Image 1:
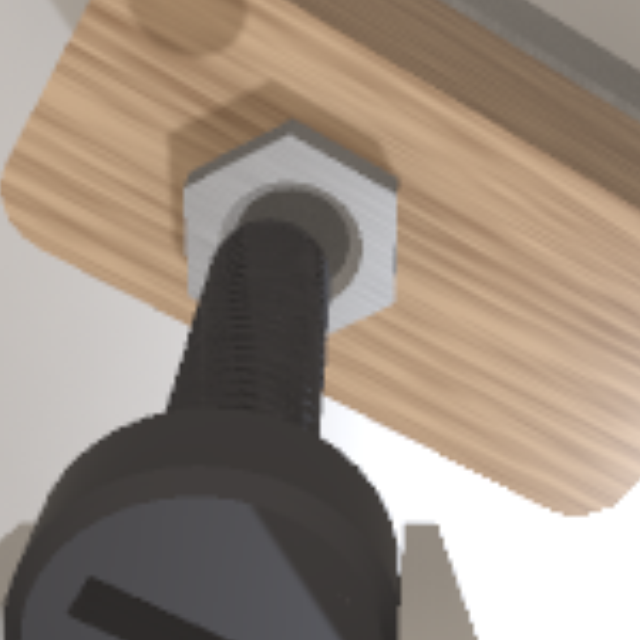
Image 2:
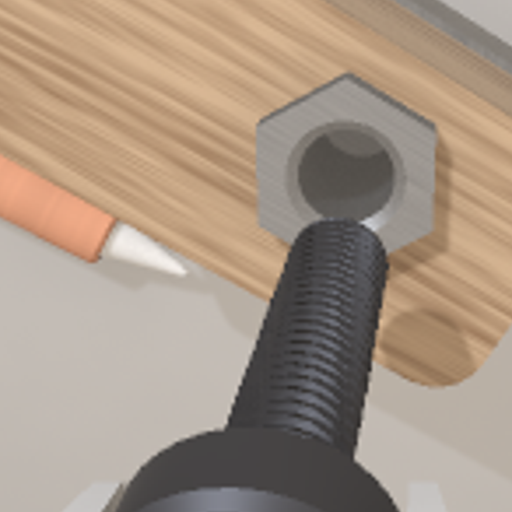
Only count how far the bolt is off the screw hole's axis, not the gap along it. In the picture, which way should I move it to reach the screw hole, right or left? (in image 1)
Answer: right
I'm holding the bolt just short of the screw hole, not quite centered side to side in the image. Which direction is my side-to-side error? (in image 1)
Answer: Leftward.
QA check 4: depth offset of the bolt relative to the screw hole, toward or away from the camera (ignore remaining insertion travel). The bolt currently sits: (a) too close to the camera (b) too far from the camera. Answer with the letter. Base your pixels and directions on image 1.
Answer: a
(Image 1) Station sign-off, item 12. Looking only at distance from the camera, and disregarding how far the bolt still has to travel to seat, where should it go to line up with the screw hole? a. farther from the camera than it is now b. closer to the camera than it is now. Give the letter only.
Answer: a
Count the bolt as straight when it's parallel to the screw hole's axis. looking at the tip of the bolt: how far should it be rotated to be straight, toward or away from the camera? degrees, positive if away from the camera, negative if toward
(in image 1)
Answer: -6°
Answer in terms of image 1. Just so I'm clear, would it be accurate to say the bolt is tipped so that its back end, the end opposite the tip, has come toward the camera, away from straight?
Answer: Yes
